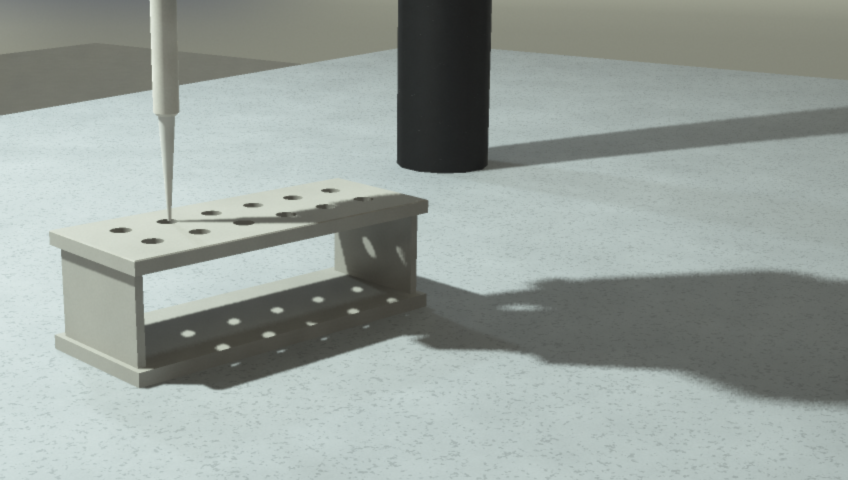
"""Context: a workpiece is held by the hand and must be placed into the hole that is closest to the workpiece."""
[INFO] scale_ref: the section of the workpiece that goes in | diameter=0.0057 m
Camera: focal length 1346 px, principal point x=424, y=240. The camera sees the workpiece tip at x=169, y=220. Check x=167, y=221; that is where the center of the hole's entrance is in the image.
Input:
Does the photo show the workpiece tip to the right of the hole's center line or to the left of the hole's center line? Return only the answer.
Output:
right
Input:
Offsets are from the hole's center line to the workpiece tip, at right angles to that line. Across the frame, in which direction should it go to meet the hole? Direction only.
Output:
left
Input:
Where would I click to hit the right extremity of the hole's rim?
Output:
x=178, y=221
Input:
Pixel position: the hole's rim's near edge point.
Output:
x=167, y=224
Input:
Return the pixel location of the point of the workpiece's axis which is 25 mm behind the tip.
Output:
x=167, y=148
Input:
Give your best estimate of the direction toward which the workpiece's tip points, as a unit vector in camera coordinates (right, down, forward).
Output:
[-0.02, 0.97, 0.25]
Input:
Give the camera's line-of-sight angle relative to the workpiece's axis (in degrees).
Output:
76°
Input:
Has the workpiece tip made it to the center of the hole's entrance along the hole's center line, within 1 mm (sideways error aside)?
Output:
yes
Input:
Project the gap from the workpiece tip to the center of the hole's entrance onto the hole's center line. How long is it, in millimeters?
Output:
0.2 mm
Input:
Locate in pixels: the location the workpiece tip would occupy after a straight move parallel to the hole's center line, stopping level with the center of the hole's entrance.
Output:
x=169, y=221
